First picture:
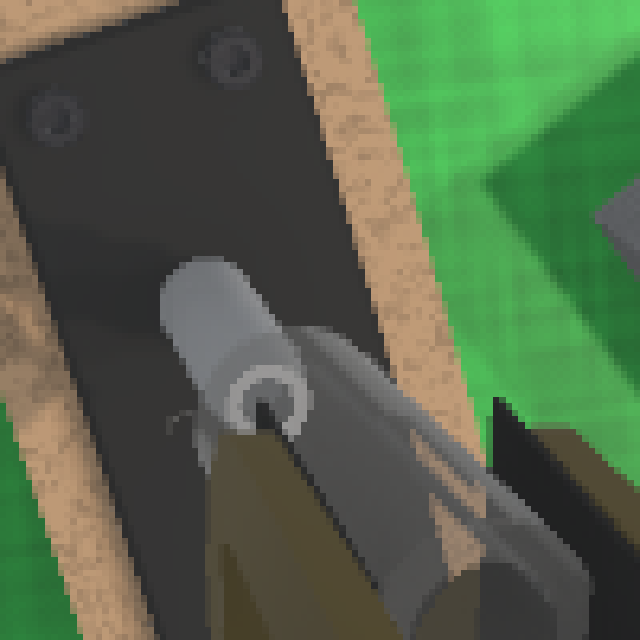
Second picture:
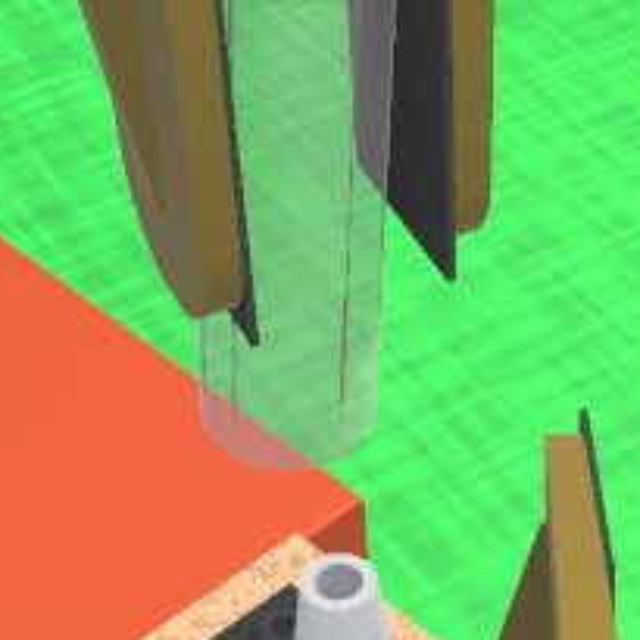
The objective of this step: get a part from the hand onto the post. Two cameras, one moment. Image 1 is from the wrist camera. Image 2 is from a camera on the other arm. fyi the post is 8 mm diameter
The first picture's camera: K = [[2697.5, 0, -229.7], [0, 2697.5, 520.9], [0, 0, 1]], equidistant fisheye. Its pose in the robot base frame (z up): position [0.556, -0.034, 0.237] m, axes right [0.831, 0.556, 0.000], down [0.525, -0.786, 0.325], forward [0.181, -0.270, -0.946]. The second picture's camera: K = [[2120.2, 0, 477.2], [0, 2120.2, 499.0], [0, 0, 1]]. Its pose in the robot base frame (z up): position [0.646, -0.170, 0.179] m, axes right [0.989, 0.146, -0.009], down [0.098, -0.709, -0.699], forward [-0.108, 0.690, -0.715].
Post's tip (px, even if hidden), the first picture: (268, 405)
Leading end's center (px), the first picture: (289, 421)
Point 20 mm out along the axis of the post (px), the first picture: (321, 492)
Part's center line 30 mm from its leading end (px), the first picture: (430, 577)
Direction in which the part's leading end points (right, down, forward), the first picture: [-0.09, -0.33, 0.94]
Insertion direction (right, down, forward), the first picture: [0.00, -0.32, 0.95]
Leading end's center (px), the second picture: (288, 414)
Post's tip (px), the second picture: (338, 581)
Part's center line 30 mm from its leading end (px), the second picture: (292, 74)
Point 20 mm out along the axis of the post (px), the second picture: (323, 399)
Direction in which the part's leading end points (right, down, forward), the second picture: [-0.07, 0.72, 0.69]
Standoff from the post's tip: 16.1 mm
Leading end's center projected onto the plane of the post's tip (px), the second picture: (302, 557)
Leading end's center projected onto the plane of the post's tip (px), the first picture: (249, 356)

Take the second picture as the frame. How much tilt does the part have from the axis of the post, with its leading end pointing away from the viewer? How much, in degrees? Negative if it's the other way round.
-1

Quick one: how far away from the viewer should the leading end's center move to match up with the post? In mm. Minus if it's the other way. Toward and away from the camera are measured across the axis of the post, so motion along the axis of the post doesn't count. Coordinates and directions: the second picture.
-3.0

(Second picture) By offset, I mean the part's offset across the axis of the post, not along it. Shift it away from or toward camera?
Toward

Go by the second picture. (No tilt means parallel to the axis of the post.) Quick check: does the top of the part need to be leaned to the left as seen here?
Yes.
